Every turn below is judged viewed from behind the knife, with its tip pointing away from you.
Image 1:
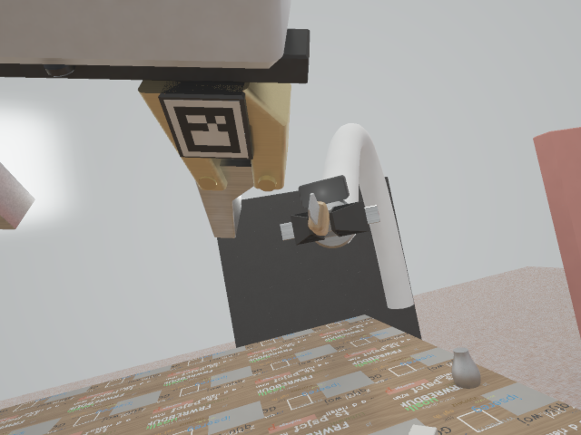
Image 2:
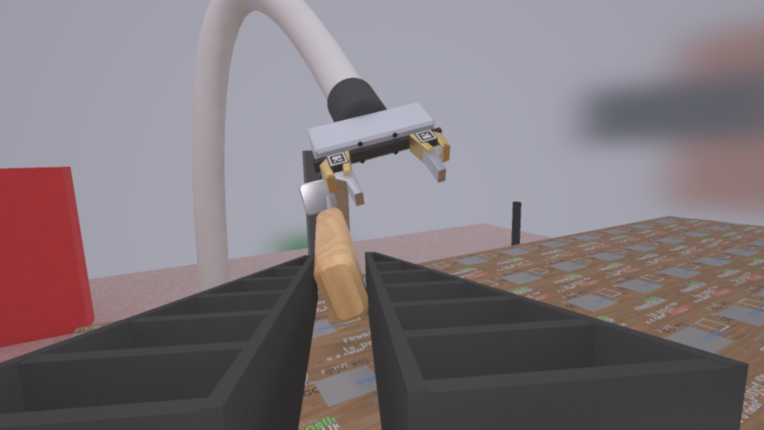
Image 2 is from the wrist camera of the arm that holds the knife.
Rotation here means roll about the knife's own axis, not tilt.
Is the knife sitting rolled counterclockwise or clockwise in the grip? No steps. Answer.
Counterclockwise
